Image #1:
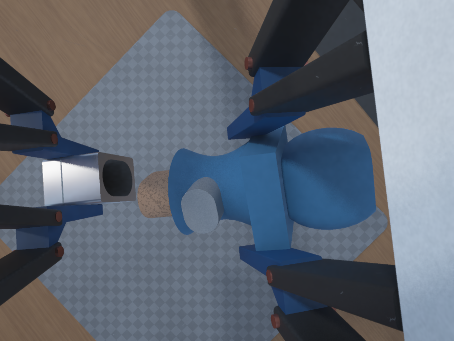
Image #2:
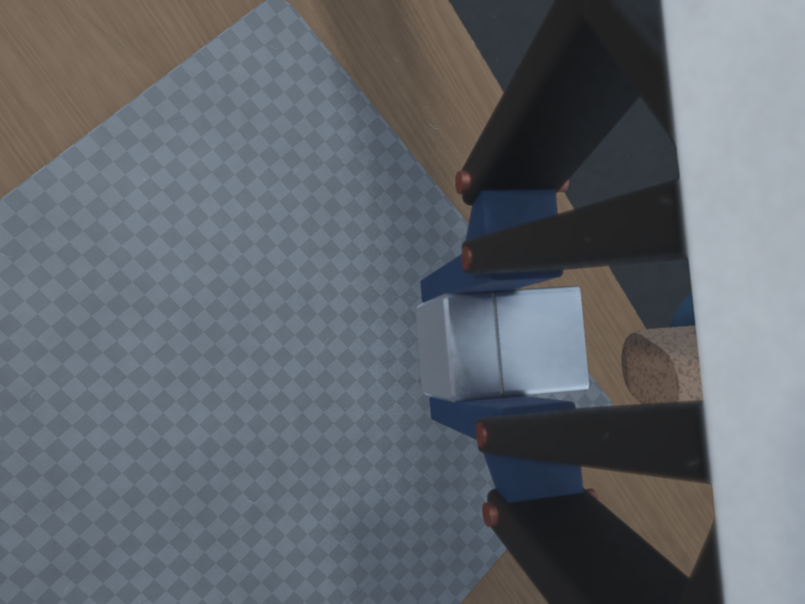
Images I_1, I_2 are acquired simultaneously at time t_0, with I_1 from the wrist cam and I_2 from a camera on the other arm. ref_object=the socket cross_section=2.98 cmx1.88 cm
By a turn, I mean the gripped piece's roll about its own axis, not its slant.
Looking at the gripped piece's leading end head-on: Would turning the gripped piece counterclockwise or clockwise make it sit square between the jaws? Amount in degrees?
Counterclockwise, 20°
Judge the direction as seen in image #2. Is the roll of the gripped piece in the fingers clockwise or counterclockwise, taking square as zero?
Clockwise
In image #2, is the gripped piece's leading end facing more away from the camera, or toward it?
Toward
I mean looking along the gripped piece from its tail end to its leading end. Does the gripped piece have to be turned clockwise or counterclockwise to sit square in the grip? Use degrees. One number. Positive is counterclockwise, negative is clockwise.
-20
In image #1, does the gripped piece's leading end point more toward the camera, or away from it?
Away
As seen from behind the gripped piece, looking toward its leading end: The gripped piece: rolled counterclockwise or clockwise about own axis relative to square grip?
Counterclockwise
